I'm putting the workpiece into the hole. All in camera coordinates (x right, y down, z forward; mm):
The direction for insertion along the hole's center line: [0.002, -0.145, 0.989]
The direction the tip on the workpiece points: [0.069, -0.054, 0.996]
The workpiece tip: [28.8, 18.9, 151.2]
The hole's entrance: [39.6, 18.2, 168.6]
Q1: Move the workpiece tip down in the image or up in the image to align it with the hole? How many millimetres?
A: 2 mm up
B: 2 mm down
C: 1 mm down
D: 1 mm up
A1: B
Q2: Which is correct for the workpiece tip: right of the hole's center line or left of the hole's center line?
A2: Left
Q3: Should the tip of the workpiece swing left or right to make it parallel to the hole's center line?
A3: Left
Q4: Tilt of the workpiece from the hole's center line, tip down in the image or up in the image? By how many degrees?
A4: Down, 5.2 degrees
